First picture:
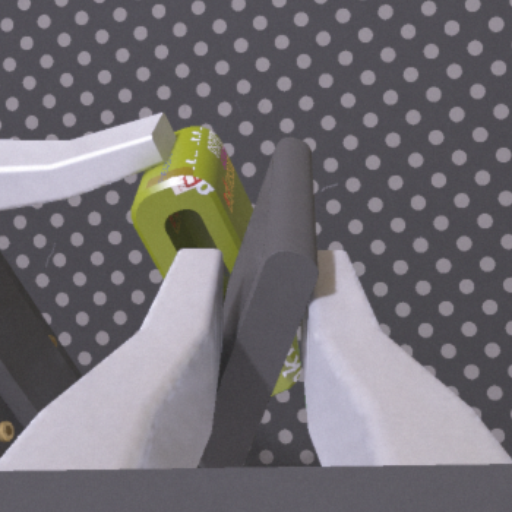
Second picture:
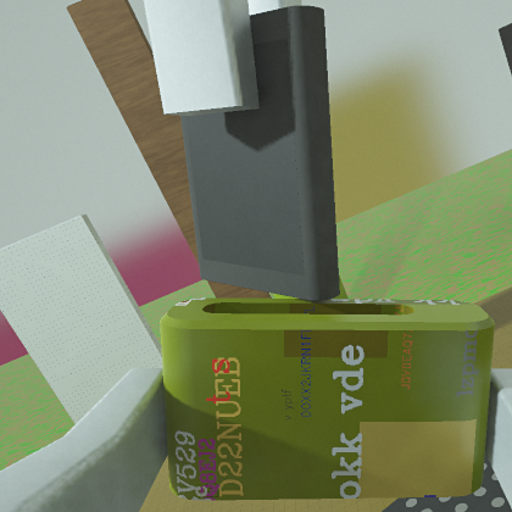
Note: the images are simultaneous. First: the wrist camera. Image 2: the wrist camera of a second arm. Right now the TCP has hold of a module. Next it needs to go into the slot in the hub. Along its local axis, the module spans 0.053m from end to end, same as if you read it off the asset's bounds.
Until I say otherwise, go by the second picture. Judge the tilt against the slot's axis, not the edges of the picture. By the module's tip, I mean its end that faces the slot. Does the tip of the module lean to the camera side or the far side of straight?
It leans to the far side, by 3°.
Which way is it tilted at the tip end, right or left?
right
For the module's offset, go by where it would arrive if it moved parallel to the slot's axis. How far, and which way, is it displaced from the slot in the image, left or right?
9.0 mm left
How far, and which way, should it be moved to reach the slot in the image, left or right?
9.0 mm right
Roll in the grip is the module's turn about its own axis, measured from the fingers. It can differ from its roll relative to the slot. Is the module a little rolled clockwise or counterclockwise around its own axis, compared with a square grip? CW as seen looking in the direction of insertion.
Clockwise
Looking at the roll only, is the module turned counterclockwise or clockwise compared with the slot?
Clockwise
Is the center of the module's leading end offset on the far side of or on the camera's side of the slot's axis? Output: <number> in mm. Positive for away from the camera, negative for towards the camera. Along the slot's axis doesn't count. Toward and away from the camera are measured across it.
17.9
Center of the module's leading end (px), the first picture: (268, 221)
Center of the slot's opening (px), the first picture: (215, 285)
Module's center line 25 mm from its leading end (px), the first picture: (262, 276)
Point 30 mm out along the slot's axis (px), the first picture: (209, 371)
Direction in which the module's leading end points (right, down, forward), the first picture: [-0.02, -0.32, 0.95]
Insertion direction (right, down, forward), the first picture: [-0.09, -0.36, 0.93]
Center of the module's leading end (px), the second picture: (265, 285)
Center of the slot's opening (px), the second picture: (310, 308)
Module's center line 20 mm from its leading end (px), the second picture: (257, 193)
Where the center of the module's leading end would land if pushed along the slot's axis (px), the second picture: (265, 288)
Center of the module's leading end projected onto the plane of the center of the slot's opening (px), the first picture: (268, 219)
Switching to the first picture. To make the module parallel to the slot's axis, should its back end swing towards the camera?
No
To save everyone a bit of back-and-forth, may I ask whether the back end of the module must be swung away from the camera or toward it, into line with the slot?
Away
